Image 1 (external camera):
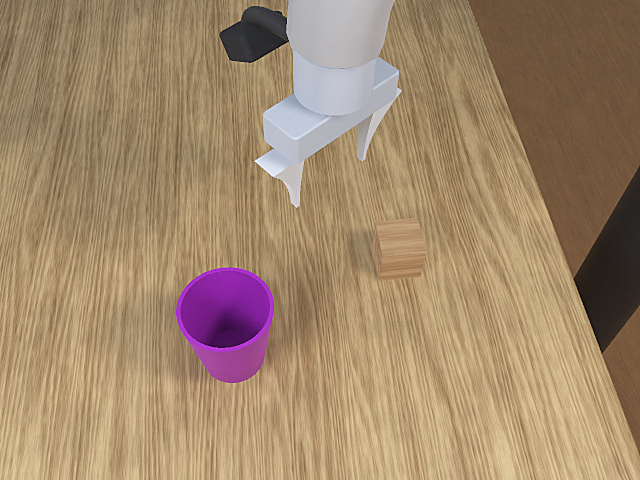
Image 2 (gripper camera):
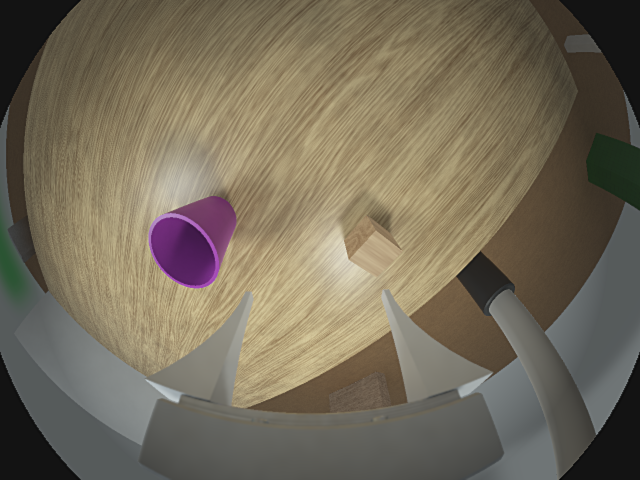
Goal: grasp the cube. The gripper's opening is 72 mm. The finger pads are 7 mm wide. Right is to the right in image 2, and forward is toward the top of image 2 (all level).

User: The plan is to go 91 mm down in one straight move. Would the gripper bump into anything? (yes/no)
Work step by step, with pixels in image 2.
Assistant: Path of the gripper's tip: [317, 295] to [316, 225]
Height above the table: 139 mm to 47 mm
Nothing is in the way.
Answer: no
